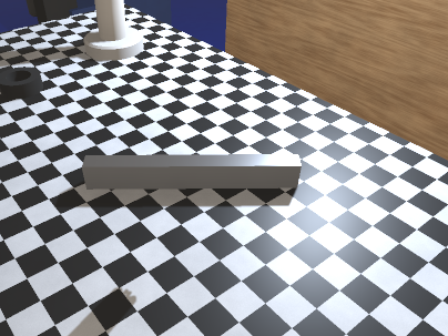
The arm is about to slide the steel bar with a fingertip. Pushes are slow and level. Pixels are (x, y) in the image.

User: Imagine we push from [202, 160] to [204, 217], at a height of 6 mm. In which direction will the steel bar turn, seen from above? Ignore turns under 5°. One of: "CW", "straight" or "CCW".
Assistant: CW
